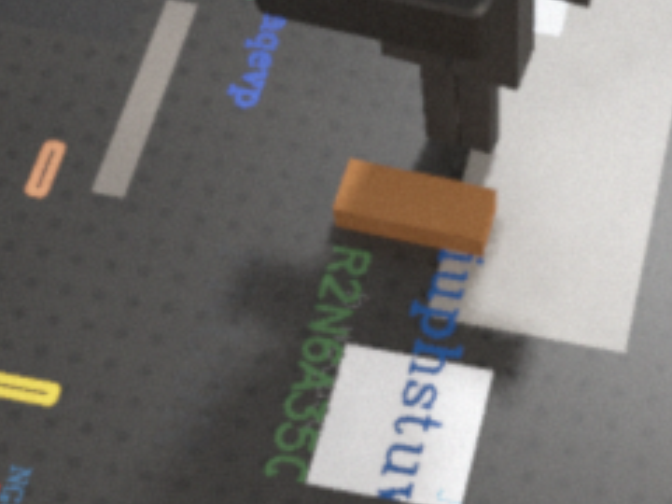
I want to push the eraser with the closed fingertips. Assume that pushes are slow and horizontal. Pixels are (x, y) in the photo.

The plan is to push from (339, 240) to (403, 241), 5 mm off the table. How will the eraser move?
It slides along with almost no turn.
